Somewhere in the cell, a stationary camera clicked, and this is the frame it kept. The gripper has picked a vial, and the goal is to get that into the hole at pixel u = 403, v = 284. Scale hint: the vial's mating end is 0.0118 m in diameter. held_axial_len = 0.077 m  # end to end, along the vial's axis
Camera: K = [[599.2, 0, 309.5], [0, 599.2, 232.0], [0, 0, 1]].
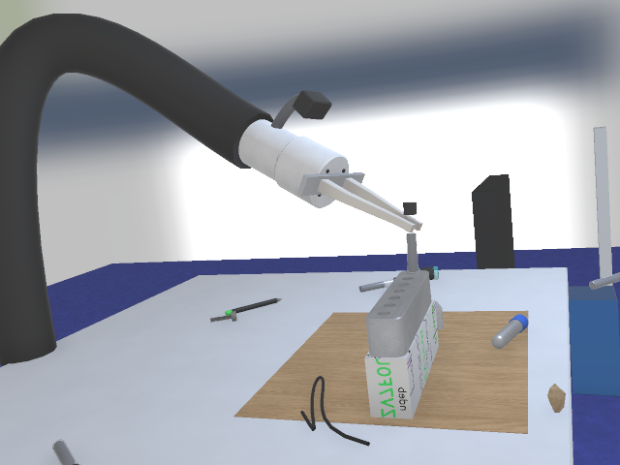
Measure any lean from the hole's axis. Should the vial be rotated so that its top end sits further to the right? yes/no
no
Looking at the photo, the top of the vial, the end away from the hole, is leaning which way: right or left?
right
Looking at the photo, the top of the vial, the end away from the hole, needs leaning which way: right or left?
left
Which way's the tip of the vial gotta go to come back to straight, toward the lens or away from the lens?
Away
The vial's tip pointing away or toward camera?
toward
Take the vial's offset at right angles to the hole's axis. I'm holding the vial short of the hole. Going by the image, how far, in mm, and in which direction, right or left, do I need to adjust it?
11.2 mm, left
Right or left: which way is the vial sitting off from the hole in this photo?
right
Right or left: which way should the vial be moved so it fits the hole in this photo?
left
